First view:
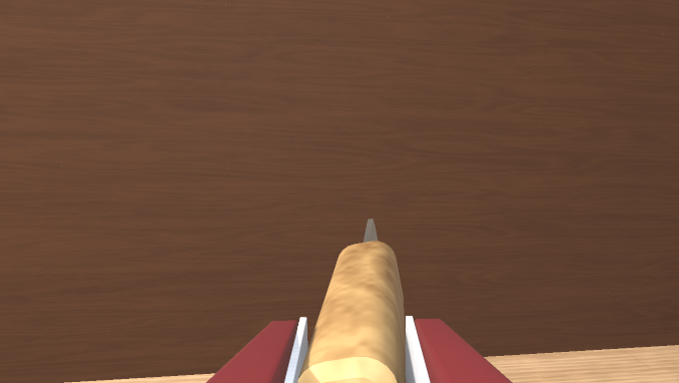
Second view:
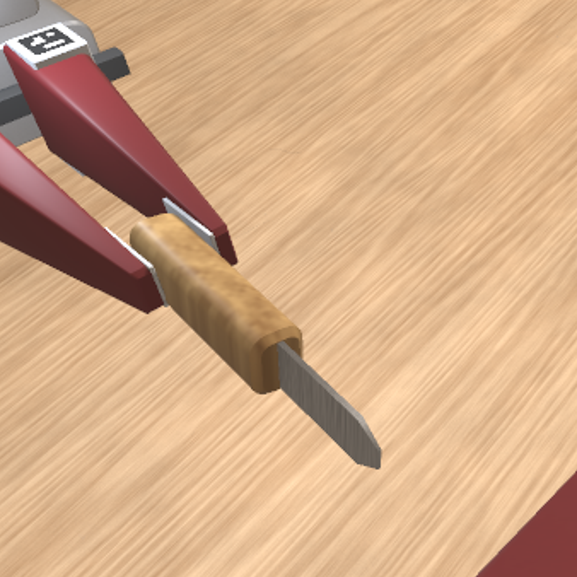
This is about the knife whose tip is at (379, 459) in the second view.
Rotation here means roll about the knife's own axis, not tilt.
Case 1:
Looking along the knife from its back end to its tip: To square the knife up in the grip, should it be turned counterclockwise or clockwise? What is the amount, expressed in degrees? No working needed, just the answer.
11° clockwise
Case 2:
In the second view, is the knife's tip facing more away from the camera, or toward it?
toward
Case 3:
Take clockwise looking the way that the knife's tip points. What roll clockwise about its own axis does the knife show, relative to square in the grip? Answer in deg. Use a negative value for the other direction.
-11
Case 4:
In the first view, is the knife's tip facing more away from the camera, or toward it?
away
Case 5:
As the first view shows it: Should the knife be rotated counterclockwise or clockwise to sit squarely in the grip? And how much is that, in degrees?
11° clockwise
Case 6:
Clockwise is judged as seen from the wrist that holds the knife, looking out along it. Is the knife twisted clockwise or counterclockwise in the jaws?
counterclockwise
